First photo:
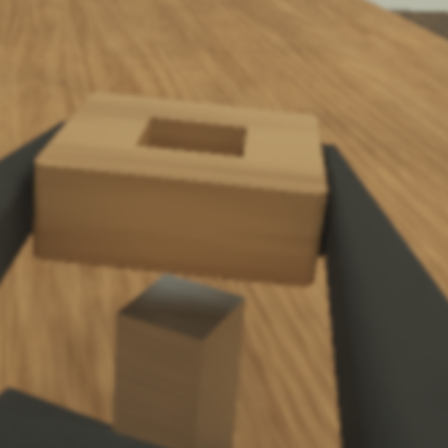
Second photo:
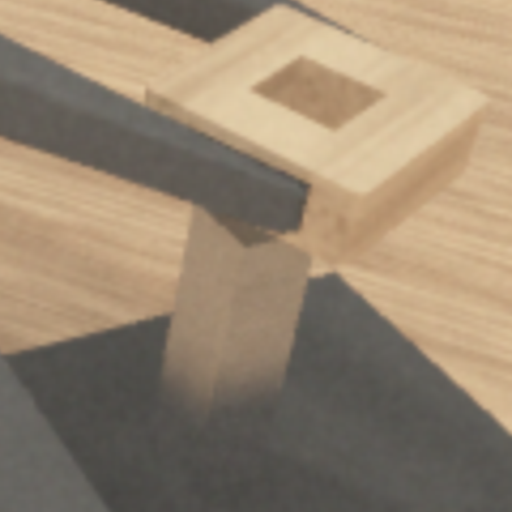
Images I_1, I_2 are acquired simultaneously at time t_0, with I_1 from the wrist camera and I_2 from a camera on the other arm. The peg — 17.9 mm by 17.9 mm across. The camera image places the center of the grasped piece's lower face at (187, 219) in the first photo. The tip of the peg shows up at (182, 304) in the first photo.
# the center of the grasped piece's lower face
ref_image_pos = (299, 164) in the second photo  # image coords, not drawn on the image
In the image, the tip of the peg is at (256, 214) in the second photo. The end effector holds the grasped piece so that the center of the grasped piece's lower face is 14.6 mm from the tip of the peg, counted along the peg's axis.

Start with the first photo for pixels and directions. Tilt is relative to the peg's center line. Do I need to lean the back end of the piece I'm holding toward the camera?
Yes.

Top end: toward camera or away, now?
away

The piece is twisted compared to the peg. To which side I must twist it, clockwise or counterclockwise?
Clockwise

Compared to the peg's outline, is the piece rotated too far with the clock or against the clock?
against

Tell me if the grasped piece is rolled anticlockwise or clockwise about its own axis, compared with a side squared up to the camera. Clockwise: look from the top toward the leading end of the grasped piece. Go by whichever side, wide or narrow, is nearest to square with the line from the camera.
clockwise

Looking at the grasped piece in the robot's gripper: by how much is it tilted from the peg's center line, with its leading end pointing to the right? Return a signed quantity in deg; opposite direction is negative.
-1

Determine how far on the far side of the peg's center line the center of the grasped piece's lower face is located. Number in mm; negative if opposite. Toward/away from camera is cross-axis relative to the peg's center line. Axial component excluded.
6.3

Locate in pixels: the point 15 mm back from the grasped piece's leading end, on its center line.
(193, 144)

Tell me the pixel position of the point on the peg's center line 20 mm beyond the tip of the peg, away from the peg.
(188, 207)

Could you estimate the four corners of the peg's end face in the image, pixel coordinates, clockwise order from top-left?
(116, 312), (165, 273), (245, 297), (203, 340)

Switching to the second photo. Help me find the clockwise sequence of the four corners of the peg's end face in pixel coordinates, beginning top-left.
(194, 199), (267, 182), (320, 229), (244, 247)

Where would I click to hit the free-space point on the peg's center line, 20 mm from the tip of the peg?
(274, 129)

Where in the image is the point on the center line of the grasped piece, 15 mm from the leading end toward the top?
(316, 99)

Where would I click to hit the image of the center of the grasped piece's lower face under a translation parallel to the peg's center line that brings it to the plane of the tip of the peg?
(285, 226)

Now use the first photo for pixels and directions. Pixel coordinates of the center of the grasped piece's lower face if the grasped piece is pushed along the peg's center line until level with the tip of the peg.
(183, 288)

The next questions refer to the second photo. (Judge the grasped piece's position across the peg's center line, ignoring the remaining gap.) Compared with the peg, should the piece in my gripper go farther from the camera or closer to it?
It should go farther from the camera.
